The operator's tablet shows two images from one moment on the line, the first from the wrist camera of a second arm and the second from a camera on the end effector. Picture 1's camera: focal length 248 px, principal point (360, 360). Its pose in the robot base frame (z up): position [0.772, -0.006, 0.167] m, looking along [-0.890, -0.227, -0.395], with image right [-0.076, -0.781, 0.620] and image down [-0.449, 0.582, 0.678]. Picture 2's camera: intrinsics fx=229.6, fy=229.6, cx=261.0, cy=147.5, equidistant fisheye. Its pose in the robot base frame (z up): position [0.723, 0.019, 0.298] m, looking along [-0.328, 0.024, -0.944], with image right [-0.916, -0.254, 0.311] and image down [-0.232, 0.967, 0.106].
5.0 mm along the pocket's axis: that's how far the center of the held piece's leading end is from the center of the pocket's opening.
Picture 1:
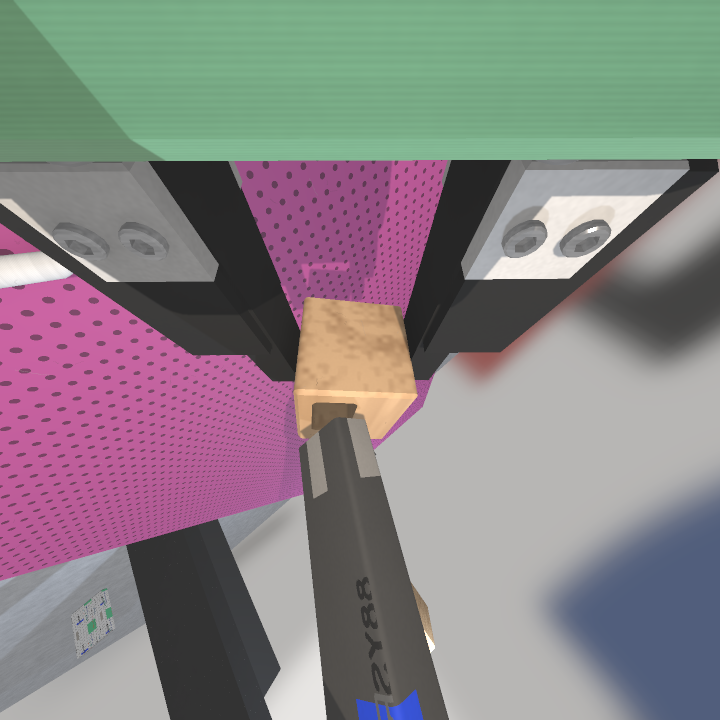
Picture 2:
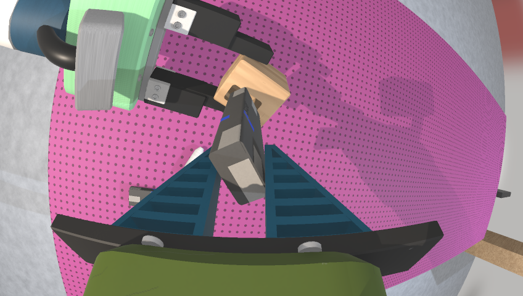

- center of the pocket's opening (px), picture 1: (332, 418)
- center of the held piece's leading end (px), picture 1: (331, 435)
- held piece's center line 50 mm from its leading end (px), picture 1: (372, 659)
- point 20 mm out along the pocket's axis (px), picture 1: (330, 484)
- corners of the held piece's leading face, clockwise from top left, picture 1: (297, 449), (335, 416), (367, 419), (327, 449)
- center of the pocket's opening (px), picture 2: (242, 100)
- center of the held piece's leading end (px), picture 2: (244, 105)
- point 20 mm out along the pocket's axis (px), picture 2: (240, 114)
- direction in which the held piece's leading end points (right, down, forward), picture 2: [-0.05, -0.44, 0.90]
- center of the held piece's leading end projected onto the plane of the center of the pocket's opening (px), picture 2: (245, 102)
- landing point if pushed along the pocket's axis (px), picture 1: (331, 420)

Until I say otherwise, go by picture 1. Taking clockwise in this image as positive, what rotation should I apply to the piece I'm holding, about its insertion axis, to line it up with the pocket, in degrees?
-29°

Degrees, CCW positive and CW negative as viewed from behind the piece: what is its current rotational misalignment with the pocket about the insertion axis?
-29°

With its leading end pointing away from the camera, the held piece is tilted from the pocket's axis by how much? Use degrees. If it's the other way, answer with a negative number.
4

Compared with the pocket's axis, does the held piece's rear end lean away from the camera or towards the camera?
towards

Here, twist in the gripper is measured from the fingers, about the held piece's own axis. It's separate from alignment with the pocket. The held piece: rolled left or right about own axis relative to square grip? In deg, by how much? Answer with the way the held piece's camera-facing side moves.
left, 24°

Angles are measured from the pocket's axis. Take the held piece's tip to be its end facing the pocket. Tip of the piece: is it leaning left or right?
Left.

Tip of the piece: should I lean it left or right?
Right.
